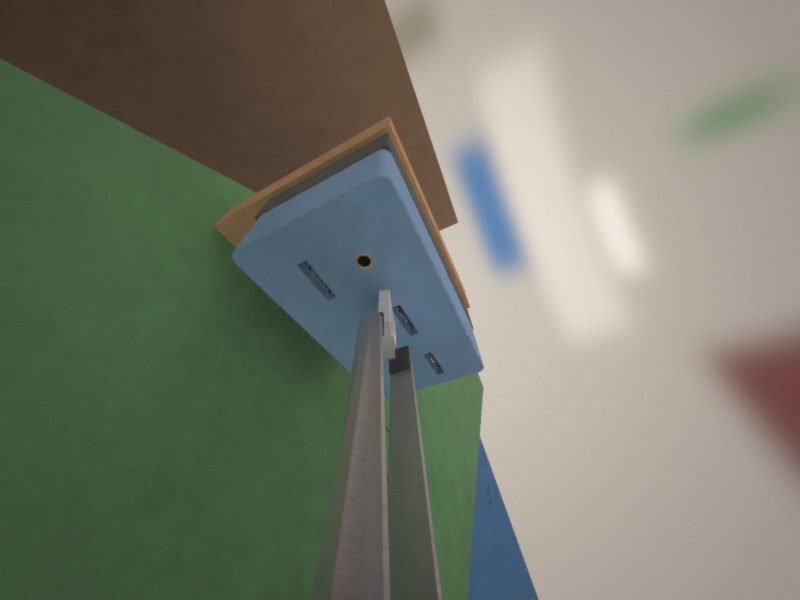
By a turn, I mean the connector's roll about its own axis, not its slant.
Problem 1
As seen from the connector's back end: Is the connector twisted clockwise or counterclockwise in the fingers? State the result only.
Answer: clockwise
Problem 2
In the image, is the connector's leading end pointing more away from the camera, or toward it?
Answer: away
